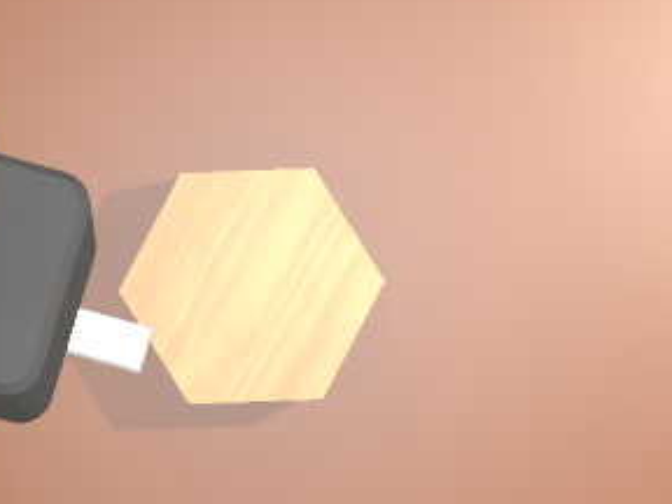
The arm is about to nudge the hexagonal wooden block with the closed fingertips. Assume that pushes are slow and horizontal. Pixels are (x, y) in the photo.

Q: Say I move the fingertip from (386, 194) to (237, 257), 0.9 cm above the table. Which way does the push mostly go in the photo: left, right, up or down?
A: left

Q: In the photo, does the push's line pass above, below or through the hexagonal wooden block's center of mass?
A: Above it

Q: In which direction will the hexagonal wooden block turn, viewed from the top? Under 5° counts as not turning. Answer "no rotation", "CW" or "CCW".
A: CCW
